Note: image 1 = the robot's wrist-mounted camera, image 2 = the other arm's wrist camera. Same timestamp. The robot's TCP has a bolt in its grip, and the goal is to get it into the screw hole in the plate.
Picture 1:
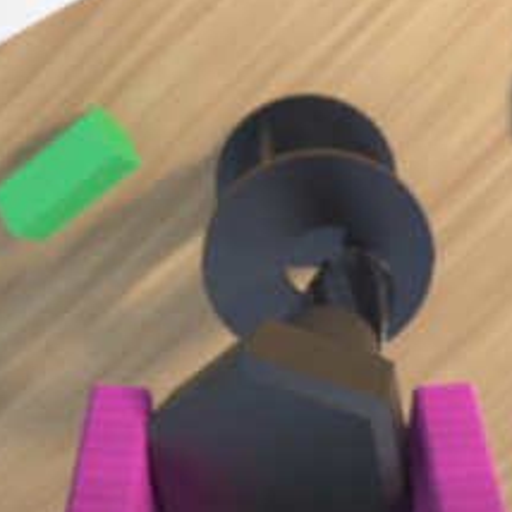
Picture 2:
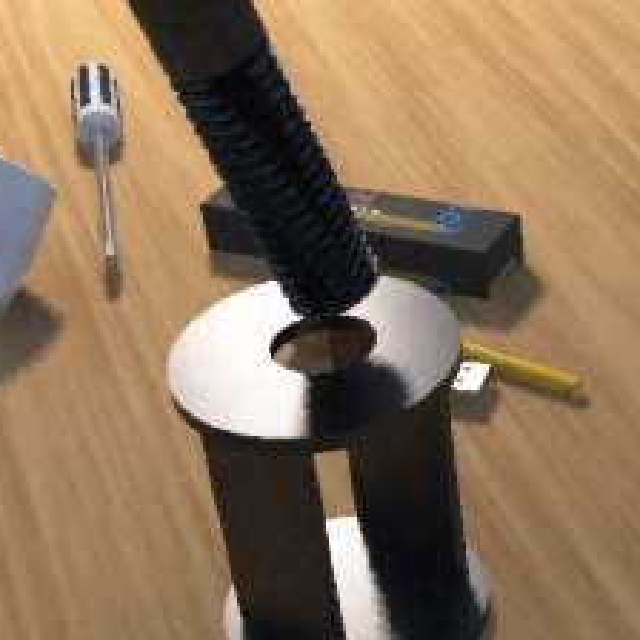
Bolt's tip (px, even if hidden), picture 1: (354, 288)
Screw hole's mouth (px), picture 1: (329, 267)
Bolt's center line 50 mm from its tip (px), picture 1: (329, 348)
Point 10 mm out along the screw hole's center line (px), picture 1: (332, 283)
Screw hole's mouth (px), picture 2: (323, 342)
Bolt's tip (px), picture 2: (335, 288)
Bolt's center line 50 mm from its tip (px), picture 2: (226, 73)
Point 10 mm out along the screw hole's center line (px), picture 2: (316, 299)
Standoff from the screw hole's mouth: 10 mm
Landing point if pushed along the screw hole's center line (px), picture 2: (341, 330)
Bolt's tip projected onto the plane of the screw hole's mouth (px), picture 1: (350, 272)

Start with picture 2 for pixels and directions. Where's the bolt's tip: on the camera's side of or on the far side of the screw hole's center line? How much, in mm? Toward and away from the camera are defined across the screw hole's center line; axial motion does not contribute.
Far side, 4 mm

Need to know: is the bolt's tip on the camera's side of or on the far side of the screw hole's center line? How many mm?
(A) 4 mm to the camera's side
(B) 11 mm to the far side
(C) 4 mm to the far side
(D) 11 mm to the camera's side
C

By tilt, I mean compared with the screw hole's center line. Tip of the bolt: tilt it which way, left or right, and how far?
15° to the left

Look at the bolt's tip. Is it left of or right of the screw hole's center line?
Right

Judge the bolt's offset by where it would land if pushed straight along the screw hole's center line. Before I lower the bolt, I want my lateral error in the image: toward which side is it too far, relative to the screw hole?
The right.

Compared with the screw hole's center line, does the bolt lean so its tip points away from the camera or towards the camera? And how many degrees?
Away, 3°

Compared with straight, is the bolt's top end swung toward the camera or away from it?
The top end is swung toward the camera.

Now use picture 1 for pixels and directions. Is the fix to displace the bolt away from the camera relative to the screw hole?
No

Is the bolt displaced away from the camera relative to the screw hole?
Yes

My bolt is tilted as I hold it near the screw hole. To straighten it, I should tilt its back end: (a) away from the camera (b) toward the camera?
a

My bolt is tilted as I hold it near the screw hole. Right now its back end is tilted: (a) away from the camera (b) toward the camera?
b
